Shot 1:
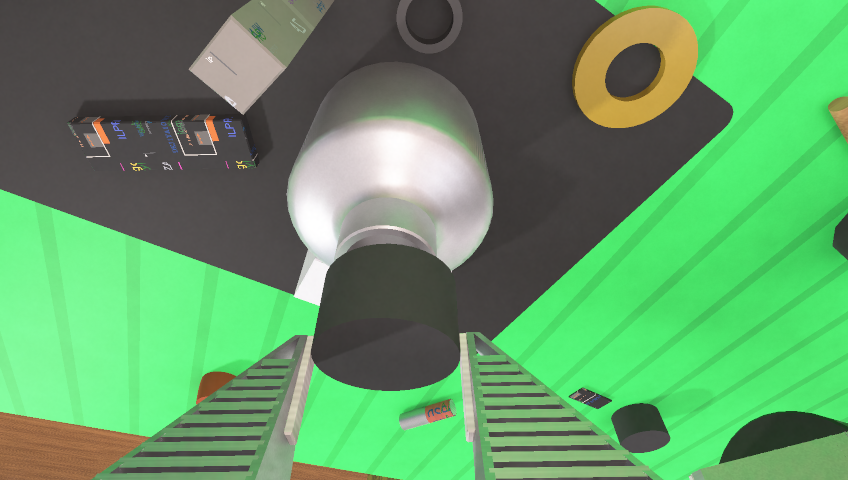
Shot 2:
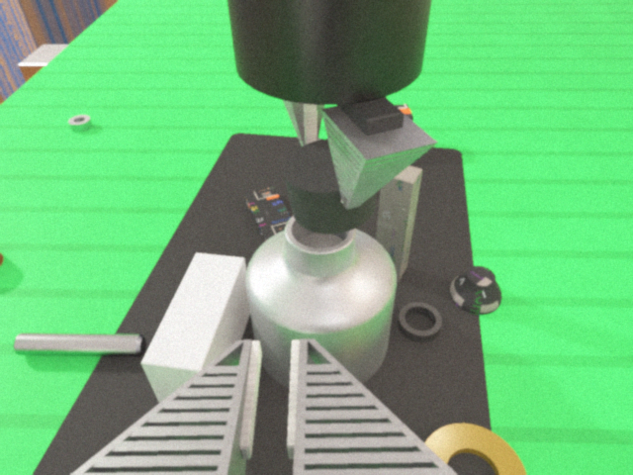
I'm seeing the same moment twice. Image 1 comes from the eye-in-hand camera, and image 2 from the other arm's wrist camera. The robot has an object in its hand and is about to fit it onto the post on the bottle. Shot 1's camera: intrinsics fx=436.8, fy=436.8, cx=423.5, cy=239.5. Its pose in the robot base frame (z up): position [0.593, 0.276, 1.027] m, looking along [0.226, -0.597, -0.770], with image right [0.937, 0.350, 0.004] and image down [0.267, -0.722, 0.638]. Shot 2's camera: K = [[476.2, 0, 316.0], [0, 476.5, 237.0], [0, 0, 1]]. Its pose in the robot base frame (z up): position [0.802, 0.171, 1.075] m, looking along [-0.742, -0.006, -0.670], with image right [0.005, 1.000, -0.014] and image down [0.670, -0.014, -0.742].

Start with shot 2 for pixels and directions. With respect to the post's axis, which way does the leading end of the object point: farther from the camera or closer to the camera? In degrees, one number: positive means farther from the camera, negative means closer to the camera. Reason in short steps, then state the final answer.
If it were straight, the object would be seen about 52° from end-on
It's seen about 50° from end-on
Its back end leans 52 - 50 = 2° closer to the camera, so its leading end points farther from the camera
Answer: 2

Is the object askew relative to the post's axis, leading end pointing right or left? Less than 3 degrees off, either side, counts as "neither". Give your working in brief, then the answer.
Leading end at [333, 205]
20 mm back along its center line: [329, 172]
If it were straight, that would be at [334, 171]
The difference has a component of 5.0 px left
At about 2.17 px/mm, that's 5.0 / 2.17 = 2.3 mm
Its back end leans asin(2.3 / 20) = 7° that way, so its leading end points right
Answer: right
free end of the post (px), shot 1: [385, 267]
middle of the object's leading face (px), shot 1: [390, 287]
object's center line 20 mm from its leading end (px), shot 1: [387, 343]
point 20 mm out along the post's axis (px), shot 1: [381, 310]
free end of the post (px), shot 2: [320, 228]
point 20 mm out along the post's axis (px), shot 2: [320, 197]
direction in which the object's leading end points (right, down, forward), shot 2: [0.13, 0.71, 0.69]
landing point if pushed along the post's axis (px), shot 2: [333, 229]
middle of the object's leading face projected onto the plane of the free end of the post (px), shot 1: [393, 254]
